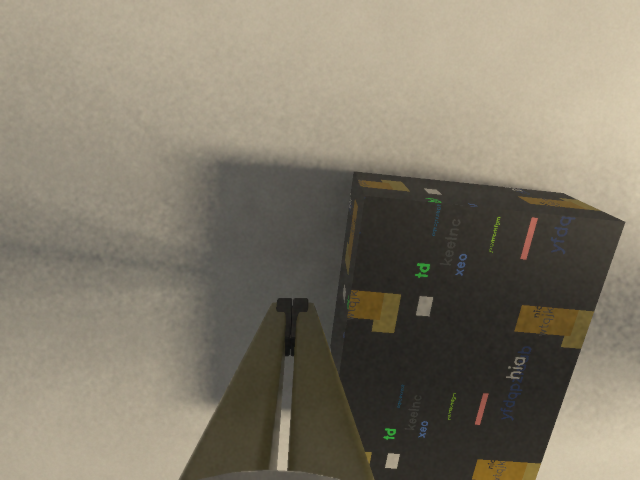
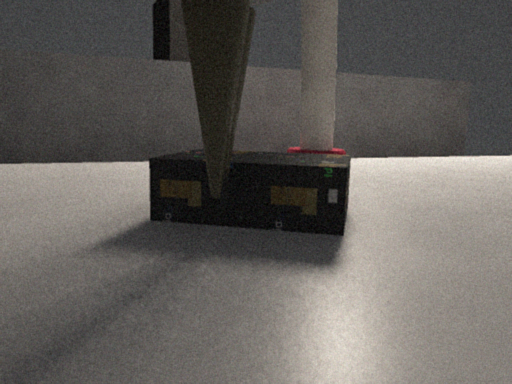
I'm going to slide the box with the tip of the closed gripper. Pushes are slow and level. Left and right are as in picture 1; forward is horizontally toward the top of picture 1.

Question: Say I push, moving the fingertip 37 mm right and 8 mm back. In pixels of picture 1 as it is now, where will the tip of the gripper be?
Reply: (385, 322)

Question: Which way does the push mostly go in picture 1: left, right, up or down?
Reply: right

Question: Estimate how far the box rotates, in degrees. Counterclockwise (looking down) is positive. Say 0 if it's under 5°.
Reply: 0

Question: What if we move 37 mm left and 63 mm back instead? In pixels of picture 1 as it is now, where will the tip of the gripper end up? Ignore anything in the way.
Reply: (213, 433)

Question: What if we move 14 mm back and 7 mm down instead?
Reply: (294, 326)

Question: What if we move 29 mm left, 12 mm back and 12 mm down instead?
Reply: (226, 319)
